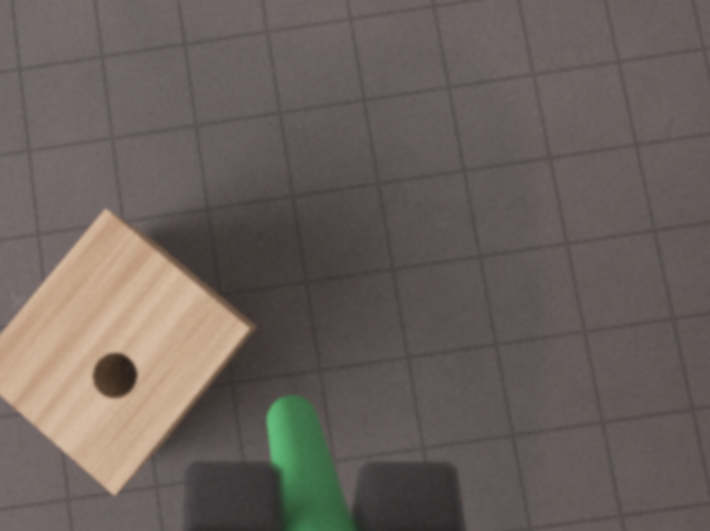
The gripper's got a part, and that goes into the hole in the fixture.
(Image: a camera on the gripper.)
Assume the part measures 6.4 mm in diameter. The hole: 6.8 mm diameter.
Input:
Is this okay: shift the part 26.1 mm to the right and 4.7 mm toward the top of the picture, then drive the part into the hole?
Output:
No. That move goes the wrong way. Tilt the part's rear end 2.5 degrees to the left and 7.4 degrees toward the top of the picture, pivoting on its tip. Move the part 26.1 mm to the left and 4.7 mm toward the top of the picture. Then slide it straight in.

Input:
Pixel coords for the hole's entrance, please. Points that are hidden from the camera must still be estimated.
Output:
[114, 375]

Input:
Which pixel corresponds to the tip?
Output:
[292, 420]

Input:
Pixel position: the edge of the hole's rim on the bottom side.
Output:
[114, 398]

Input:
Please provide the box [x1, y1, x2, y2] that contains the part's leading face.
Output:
[267, 395, 317, 445]

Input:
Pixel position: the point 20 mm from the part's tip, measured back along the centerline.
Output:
[301, 461]

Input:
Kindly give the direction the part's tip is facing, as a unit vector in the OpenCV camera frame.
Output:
[0.00, 0.04, 1.00]

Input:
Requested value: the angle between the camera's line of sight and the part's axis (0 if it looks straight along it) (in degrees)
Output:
13.0

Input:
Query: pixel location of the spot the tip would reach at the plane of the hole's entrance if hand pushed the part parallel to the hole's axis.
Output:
[291, 408]

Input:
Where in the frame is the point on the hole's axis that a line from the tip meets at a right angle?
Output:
[92, 382]
